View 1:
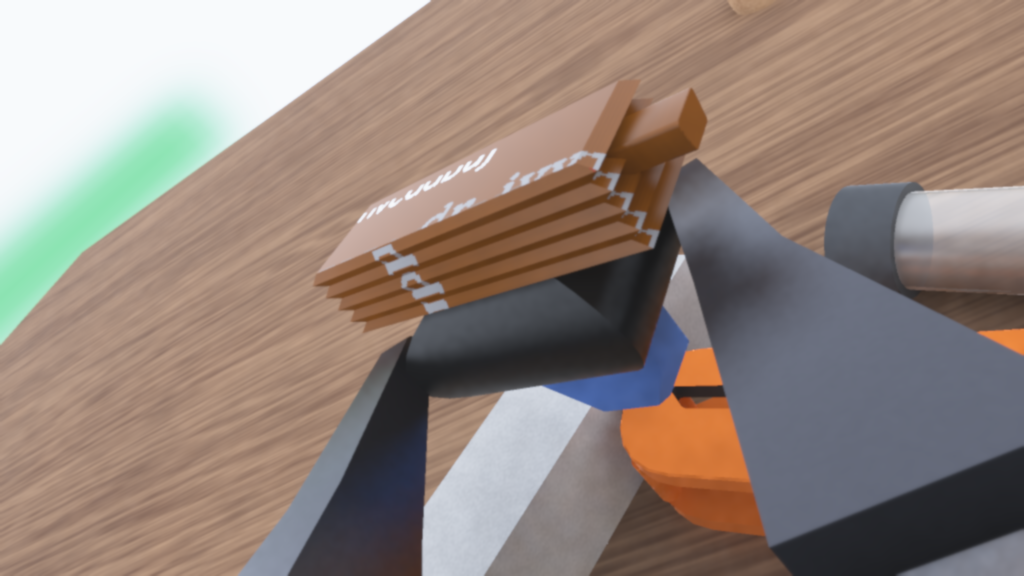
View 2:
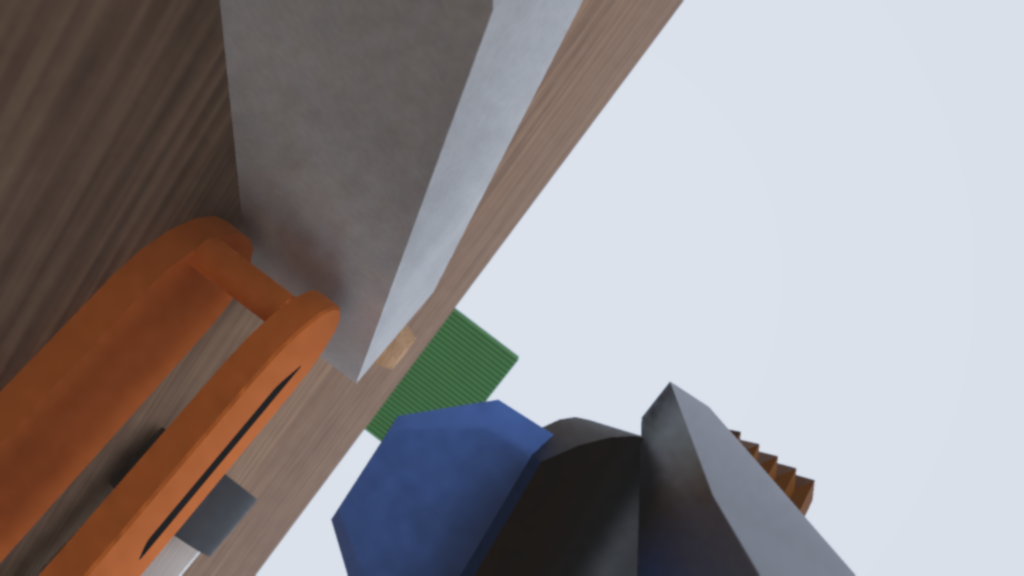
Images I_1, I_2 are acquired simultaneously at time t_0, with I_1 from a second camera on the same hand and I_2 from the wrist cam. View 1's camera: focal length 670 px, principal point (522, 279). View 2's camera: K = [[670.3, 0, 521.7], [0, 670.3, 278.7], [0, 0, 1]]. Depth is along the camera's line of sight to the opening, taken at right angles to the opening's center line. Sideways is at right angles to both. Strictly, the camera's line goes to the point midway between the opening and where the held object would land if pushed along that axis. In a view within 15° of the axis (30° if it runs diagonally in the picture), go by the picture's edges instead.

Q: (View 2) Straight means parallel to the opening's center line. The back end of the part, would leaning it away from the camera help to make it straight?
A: No
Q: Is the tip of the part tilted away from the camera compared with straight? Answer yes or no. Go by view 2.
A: no
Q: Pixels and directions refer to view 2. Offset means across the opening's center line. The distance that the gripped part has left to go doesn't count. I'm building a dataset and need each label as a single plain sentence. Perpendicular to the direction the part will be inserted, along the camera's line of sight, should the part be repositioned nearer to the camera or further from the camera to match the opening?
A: It should be repositioned further from the camera.
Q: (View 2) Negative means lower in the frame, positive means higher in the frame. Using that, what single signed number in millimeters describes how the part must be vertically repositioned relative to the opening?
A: -10.0 mm
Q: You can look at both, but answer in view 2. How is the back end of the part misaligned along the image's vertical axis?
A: Tilted up
